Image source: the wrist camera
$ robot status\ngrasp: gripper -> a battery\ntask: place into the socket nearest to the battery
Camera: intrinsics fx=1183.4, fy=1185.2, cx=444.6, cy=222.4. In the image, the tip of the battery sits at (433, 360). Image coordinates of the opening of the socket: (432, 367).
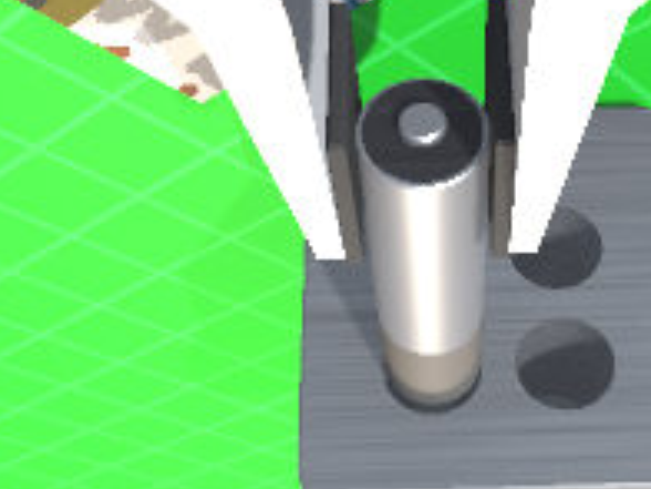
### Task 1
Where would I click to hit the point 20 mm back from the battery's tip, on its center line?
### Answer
(429, 274)
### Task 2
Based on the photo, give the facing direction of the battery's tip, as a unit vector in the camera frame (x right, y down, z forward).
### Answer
[0.01, 0.50, 0.86]
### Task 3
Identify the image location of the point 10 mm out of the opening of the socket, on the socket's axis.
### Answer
(430, 328)
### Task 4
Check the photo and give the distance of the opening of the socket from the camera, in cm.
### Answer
13.1 cm
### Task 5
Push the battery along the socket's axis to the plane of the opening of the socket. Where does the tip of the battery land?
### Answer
(433, 366)
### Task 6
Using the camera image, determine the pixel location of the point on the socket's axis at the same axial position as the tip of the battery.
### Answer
(432, 361)
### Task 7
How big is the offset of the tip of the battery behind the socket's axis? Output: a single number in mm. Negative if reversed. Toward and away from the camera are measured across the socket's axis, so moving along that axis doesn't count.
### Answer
0.1
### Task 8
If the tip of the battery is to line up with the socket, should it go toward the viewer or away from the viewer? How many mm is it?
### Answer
Toward, 0.1 mm
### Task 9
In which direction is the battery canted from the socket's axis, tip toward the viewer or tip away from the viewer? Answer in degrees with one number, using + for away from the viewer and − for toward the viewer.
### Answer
0.0
